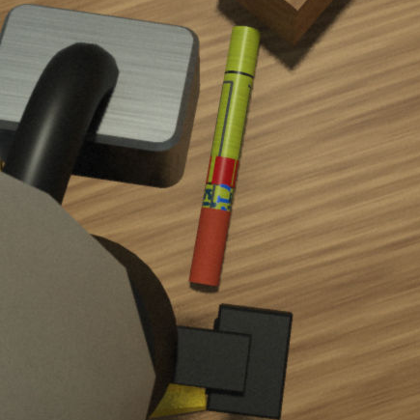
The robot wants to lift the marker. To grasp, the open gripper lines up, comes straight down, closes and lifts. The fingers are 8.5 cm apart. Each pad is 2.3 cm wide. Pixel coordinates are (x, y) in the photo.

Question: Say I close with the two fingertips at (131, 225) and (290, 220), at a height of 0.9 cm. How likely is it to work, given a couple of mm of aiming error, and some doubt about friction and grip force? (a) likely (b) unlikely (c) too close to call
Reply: c
